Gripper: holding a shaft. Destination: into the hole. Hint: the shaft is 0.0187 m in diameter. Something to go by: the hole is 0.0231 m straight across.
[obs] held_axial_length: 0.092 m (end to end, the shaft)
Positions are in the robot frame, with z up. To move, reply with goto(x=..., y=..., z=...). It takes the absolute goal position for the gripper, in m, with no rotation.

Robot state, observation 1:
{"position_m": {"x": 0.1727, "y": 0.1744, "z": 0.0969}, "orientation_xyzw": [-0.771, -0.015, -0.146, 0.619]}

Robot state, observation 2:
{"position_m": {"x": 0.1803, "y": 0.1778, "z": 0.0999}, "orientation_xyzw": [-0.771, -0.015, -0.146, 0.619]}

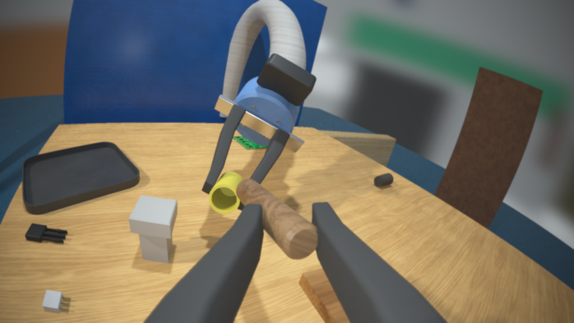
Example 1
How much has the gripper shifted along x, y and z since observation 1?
{"x": 0.0076, "y": 0.0034, "z": 0.0030}

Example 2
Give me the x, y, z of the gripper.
{"x": 0.1803, "y": 0.1778, "z": 0.0999}
